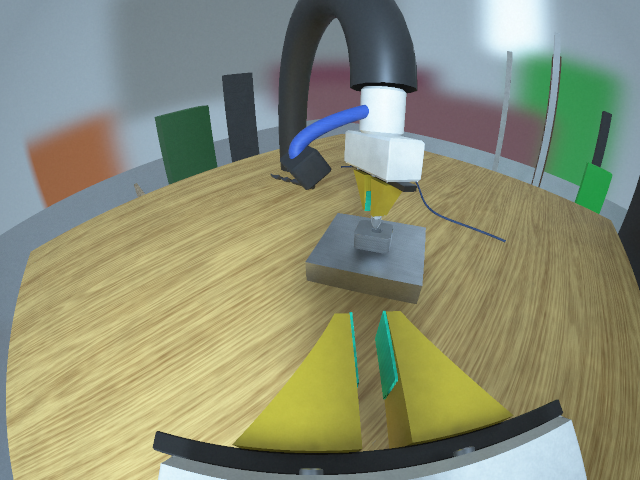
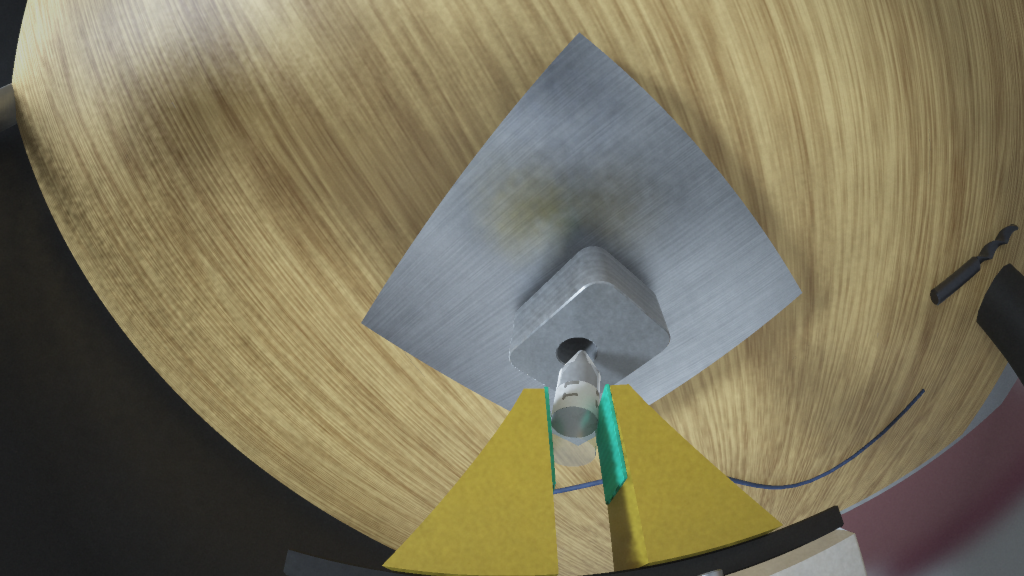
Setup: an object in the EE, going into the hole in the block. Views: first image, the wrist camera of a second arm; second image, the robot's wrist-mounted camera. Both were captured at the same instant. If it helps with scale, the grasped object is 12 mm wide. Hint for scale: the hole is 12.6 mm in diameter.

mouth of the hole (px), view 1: (376, 230)
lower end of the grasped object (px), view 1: (375, 228)
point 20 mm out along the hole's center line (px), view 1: (378, 215)
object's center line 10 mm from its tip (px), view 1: (375, 222)
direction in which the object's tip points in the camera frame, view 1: [0.08, 0.74, 0.67]
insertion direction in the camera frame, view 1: [0.02, 0.83, 0.55]
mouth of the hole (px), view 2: (576, 353)
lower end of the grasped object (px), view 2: (581, 353)
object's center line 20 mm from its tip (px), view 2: (577, 399)
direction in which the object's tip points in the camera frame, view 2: [0.22, -0.47, 0.86]
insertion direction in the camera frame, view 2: [0.10, -0.56, 0.82]
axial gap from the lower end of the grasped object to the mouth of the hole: 1.5 mm
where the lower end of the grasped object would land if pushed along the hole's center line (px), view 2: (581, 350)
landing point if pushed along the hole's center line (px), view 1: (375, 229)
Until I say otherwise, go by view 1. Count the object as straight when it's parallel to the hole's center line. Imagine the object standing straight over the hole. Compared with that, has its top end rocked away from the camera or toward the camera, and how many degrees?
Toward the camera, 9 degrees.
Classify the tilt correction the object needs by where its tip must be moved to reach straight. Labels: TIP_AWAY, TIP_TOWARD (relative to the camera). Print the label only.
TIP_TOWARD
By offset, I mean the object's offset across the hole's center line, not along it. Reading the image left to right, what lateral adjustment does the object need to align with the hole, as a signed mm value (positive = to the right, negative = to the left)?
+1.7 mm
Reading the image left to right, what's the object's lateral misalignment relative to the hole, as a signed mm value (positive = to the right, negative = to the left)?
-1.7 mm
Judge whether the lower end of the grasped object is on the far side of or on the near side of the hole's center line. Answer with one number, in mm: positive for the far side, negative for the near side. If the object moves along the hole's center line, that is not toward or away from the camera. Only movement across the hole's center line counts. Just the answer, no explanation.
+0.6
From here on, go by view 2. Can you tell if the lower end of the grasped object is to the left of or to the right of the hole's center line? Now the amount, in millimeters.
1.5 mm right
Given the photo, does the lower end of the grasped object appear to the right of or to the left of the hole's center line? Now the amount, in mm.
1.5 mm right
